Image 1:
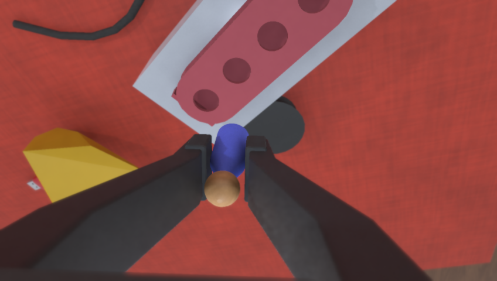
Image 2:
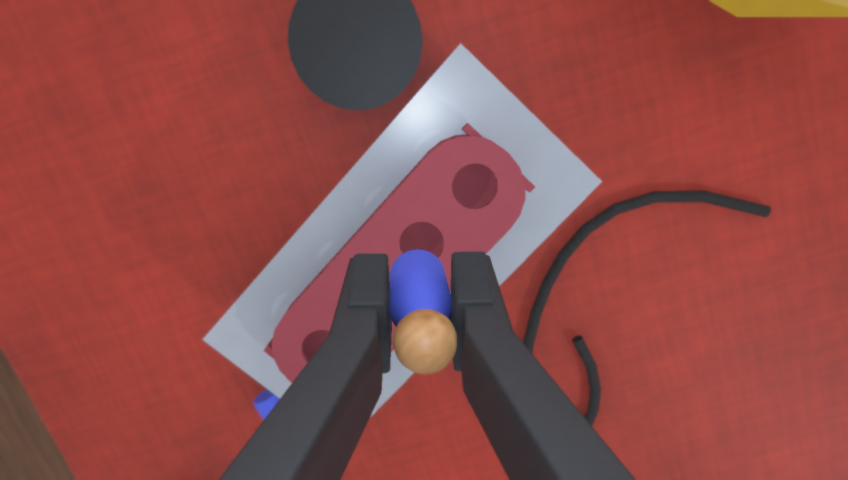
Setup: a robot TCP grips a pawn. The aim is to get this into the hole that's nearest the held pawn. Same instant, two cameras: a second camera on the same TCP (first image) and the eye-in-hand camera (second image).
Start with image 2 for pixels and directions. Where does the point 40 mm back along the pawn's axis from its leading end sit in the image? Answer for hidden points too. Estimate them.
[426, 352]
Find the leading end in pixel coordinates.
[417, 274]
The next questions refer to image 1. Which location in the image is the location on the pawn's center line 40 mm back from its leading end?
[220, 197]
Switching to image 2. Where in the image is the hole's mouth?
[421, 243]
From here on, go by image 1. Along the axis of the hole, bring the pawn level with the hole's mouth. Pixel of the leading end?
[239, 79]
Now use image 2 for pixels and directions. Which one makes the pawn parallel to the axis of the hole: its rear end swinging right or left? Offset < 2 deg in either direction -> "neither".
Left
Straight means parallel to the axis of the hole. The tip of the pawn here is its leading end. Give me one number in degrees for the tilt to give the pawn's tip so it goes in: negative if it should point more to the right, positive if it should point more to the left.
-3°
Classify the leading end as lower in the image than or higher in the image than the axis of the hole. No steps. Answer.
Higher
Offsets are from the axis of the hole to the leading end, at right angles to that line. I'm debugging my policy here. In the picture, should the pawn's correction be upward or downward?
Downward
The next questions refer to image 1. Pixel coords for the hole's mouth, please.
[236, 71]
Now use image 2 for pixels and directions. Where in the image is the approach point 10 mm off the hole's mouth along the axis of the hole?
[421, 250]
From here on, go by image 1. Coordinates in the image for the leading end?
[233, 136]
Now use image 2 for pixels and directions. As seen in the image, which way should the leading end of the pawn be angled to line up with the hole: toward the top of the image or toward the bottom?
bottom
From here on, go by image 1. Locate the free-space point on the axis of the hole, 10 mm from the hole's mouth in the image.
[235, 79]
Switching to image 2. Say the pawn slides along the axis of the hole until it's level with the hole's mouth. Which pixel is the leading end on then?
[417, 229]
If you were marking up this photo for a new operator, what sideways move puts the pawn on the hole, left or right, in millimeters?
Right, 2 mm
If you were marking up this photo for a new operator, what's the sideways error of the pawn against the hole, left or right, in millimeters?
Left, 2 mm
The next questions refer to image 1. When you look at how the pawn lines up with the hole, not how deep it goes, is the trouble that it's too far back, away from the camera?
Yes
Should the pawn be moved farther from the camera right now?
No
